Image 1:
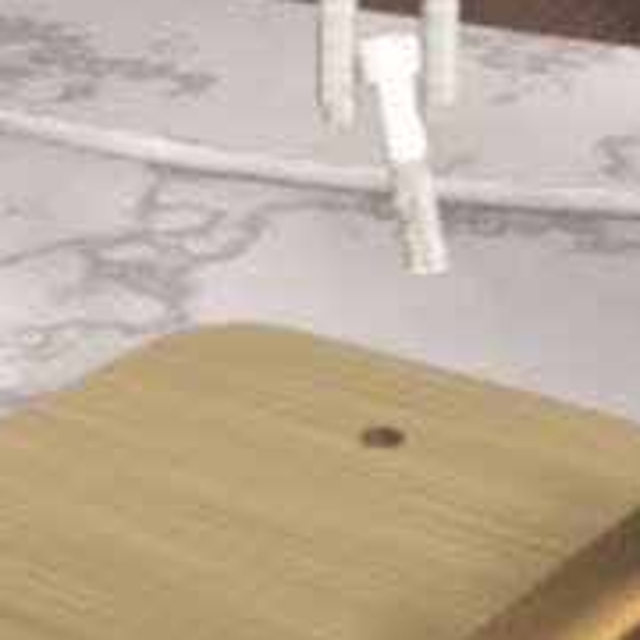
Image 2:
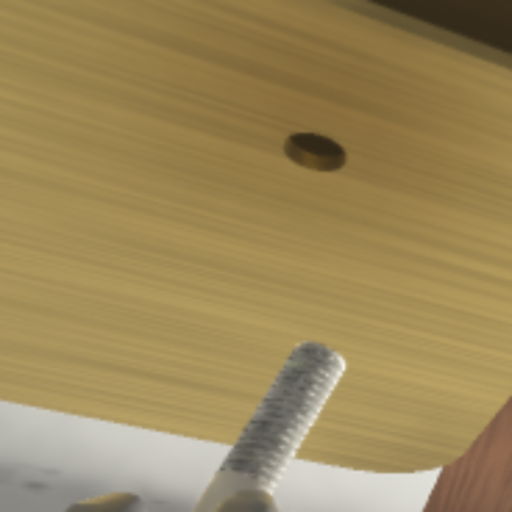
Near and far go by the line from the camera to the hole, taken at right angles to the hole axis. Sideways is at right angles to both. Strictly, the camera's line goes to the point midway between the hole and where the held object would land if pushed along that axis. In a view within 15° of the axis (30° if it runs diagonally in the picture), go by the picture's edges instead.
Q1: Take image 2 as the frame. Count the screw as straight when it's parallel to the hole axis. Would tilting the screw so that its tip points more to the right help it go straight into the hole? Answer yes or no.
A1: no
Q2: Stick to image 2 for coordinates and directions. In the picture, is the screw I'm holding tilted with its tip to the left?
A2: No
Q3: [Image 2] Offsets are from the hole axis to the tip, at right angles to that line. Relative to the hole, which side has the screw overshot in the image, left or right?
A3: Right
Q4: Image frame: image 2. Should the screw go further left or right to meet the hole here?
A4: left
